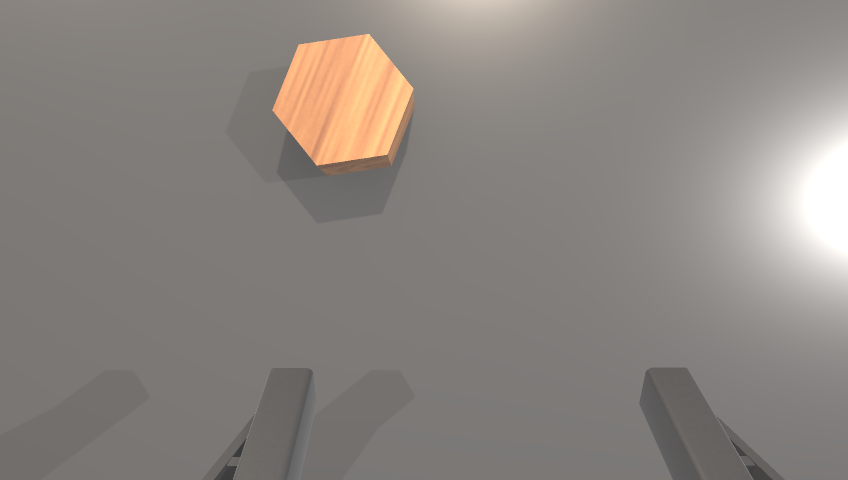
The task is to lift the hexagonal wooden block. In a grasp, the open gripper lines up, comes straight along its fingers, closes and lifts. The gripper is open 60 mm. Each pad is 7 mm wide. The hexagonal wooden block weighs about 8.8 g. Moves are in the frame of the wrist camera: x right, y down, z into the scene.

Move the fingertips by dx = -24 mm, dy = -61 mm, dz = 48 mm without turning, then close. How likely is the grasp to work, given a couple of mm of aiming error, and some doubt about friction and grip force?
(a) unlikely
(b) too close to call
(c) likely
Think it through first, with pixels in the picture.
Open fingertips: [255, 111] and [485, 111]
Their height above the table: 11 mm
Way in: clear.
The fingers overlap it by 10 mm from their tips.
Width at the pads: 34 mm
Once gripped, the pads press on it about 10° from head-on.
Weight: about 8.8 g
Center of mass: [347, 108]
The pads can hold that.
Answer: c

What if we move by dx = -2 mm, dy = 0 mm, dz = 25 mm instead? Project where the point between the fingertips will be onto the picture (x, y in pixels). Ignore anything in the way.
[459, 360]

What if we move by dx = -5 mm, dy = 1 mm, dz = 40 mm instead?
[443, 353]

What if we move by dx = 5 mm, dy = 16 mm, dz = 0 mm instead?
[503, 473]

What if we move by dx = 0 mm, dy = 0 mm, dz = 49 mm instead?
[462, 343]
